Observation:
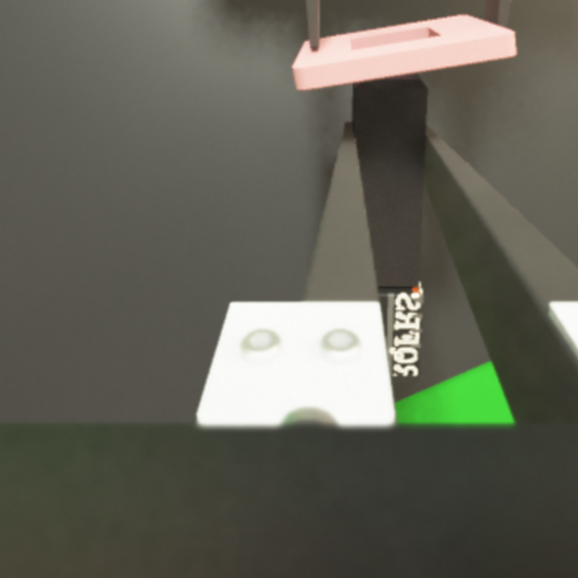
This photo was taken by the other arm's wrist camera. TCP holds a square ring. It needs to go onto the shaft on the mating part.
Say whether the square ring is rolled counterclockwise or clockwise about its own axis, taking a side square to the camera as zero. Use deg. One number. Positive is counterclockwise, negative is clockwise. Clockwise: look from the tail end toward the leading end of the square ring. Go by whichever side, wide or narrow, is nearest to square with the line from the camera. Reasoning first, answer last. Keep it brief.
Across its leading end, its midline runs from (303, 71) to (488, 41)
Square to the camera, that would run from (303, 70) to (490, 42)
So it's rolled about 4° counterclockwise
=> 4

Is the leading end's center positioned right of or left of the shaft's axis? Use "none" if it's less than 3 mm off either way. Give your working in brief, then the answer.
Leading end at (395, 56), shaft at (388, 73)
Gap along the axis ≈ 4.9 mm
Pushed straight on, it lands at (394, 74)
Its miss has a component of 6.5 px right
Scale that way ≈ 3.68 px/mm
Offset = 6.5 / 3.68 = 1.8 mm
=> none

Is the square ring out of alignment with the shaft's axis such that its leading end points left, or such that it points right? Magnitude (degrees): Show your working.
Leading end at (395, 56)
10 mm back along its center line: (389, 20)
If it were straight, that would be at (396, 19)
The difference has a component of 6.3 px left
At about 3.79 px/mm, that's 6.3 / 3.79 = 1.7 mm
Its tail end leans asin(1.7 / 10) = 10° that way, so its leading end points right
=> 10° right

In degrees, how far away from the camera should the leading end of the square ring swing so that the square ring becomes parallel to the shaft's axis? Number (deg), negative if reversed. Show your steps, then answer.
If it were straight, the square ring would be seen about 80° from end-on
It's seen about 80° from end-on
Its tail end leans 80 - 80 = 0°
=> 0
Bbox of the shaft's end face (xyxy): [359, 67, 419, 79]
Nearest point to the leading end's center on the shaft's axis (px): (388, 55)
